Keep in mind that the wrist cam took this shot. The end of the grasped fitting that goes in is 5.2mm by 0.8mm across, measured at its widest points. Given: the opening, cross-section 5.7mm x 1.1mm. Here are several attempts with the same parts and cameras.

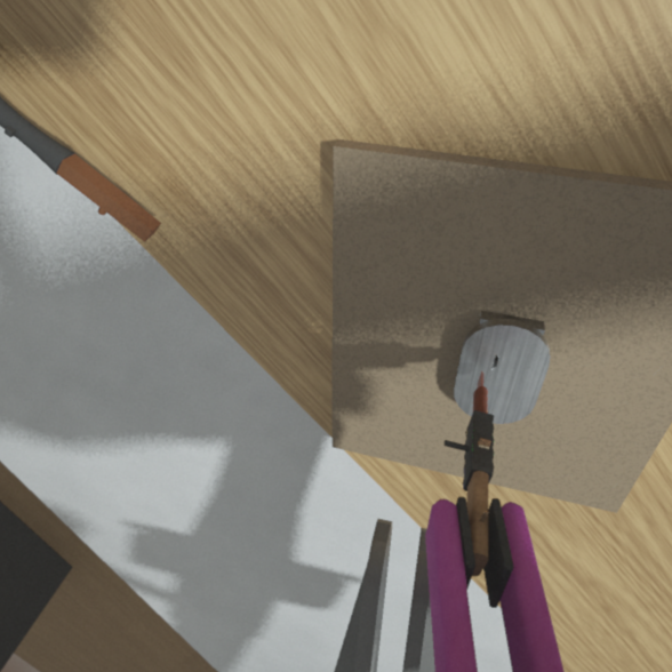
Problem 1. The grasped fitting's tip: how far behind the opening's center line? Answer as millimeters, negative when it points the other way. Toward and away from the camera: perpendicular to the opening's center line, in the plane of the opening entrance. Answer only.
3.1

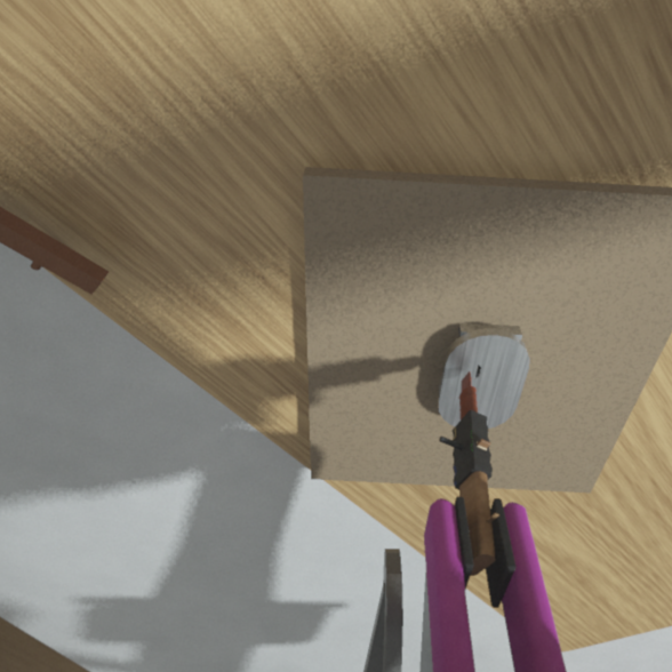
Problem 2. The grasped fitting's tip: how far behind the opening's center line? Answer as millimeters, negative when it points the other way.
-1.2

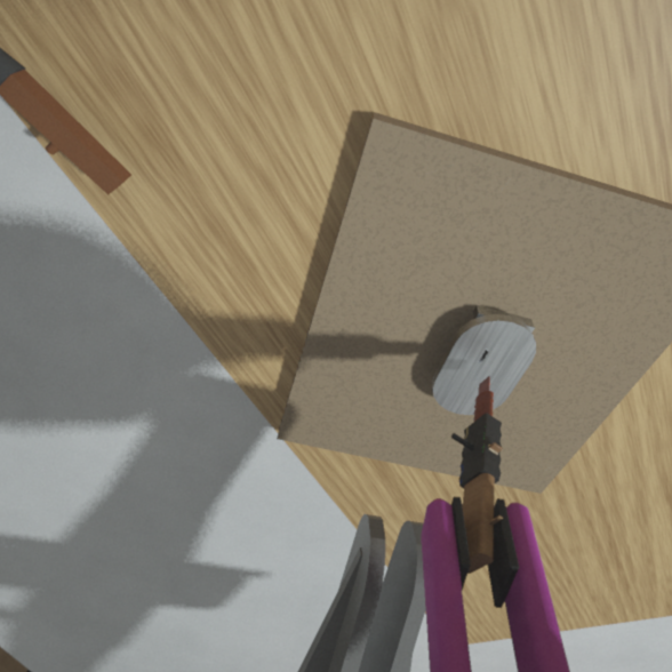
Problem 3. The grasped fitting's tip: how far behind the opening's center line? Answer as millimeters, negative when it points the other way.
3.5

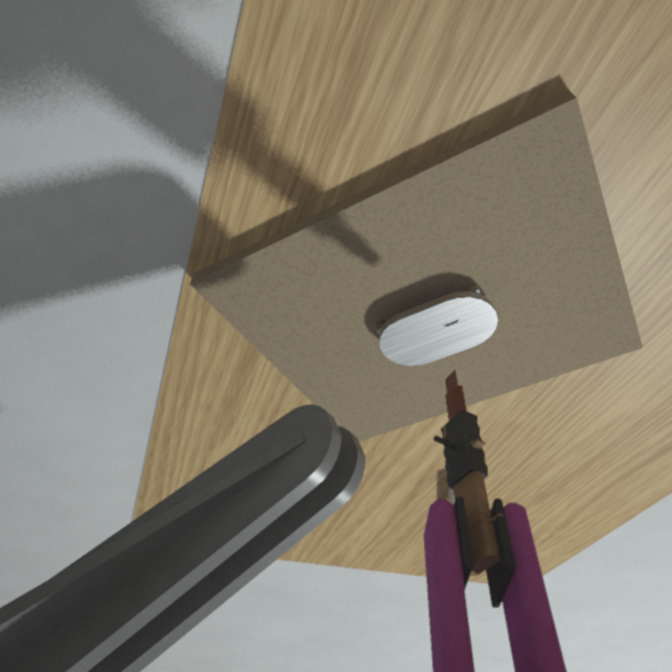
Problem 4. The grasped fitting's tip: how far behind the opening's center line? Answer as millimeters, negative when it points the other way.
-2.5

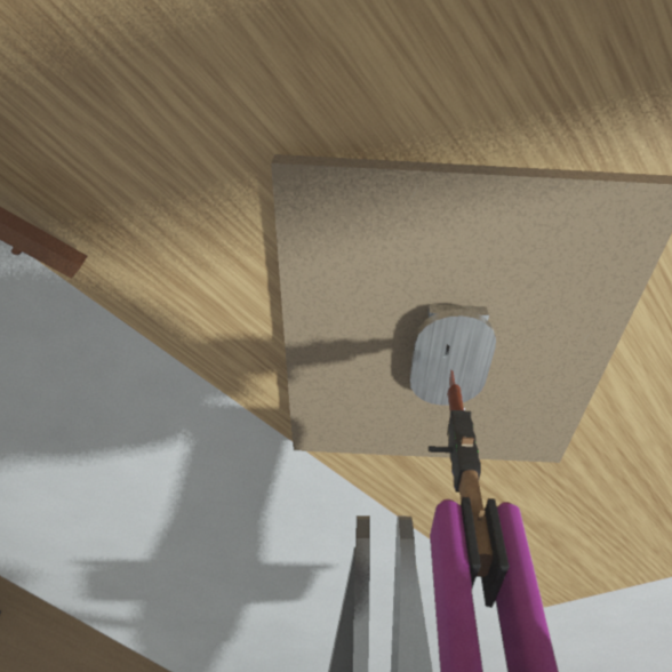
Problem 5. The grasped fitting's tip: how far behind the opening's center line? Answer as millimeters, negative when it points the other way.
0.0

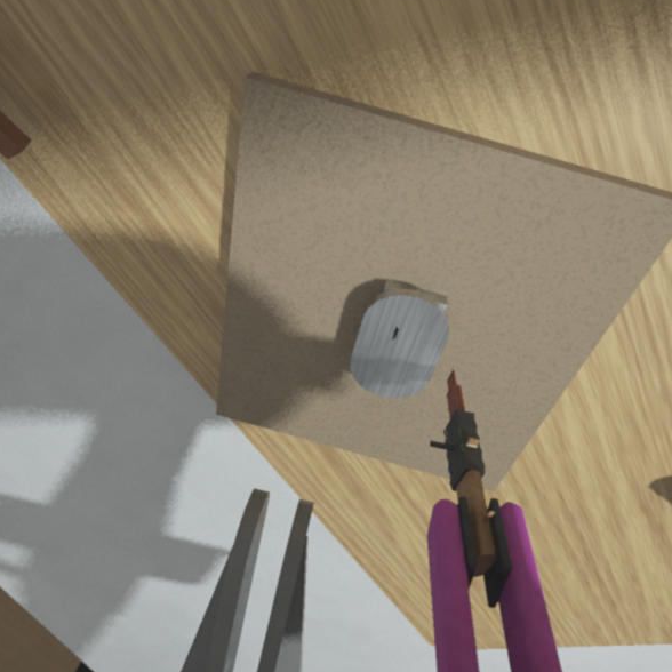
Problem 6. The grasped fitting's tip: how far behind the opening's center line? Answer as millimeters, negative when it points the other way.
13.7

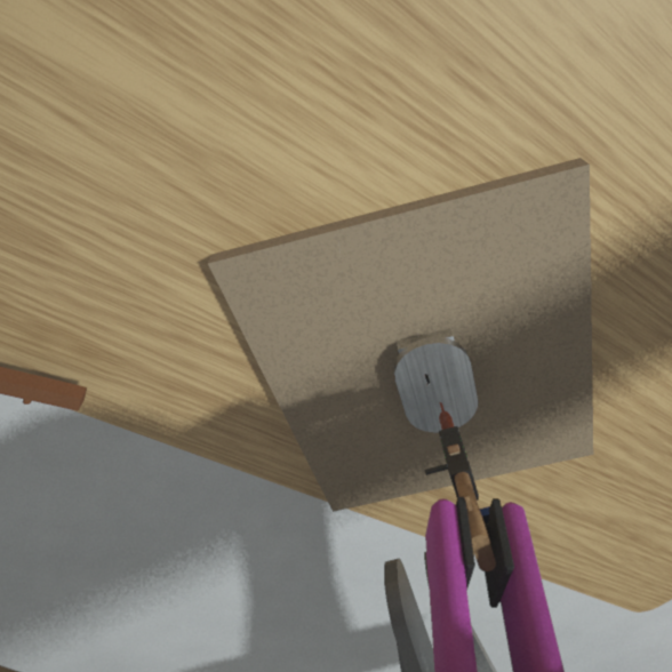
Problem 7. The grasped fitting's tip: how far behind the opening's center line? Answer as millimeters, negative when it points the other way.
2.1

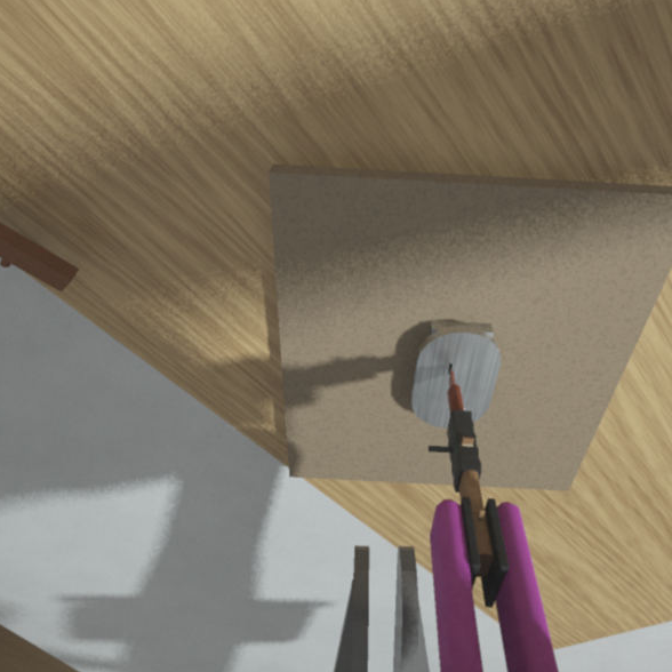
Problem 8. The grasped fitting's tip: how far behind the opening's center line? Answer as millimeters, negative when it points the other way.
0.0
